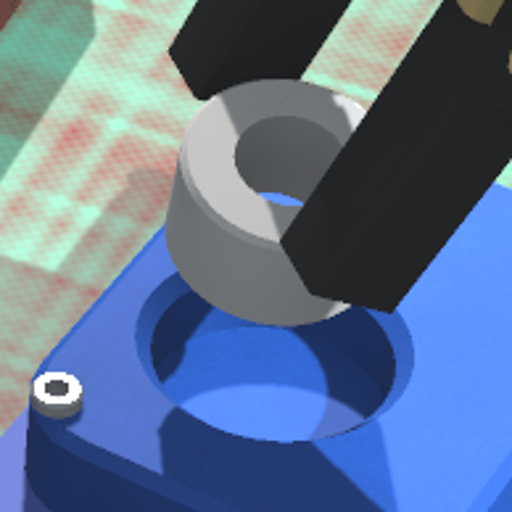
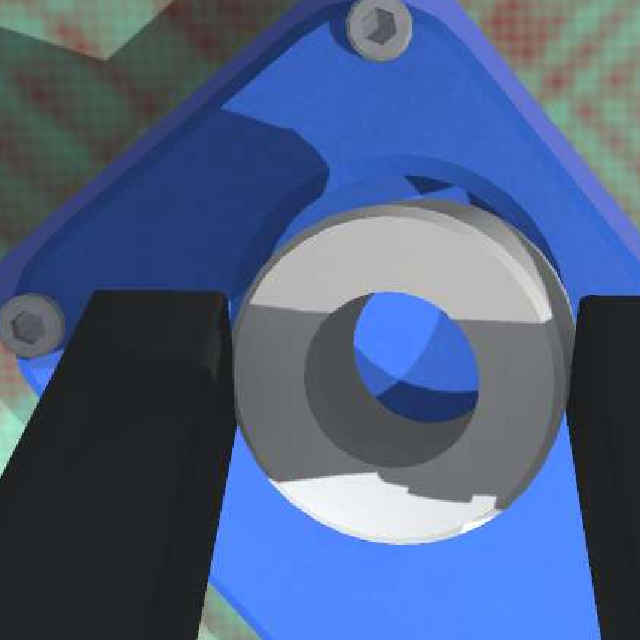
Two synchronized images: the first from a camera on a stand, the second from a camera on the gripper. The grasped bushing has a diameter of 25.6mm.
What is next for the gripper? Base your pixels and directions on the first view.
Tilt the grasped bushing's tail end 4° left and 11° away from the camera, pivoting on its leading end. Move the grasped bushing 1.7 mm right and 2.0 mm towards the camera. Then guide it straight in.
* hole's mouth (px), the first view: (274, 343)
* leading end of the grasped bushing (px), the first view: (272, 237)
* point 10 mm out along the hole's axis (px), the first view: (282, 281)
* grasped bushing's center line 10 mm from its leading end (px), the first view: (285, 185)
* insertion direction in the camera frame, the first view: [-0.03, 0.79, 0.61]
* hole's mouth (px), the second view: (399, 325)
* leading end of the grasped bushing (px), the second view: (428, 348)
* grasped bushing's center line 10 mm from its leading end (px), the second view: (403, 369)
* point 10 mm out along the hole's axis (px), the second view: (398, 344)
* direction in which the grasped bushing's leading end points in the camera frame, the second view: [0.17, -0.16, 0.97]
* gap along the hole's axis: 14.9 mm
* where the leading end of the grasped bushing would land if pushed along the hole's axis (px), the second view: (425, 319)
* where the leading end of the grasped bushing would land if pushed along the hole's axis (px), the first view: (261, 330)

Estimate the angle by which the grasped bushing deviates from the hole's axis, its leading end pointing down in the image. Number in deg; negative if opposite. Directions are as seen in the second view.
1

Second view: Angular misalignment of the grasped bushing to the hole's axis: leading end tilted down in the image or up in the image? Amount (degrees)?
down, 1°
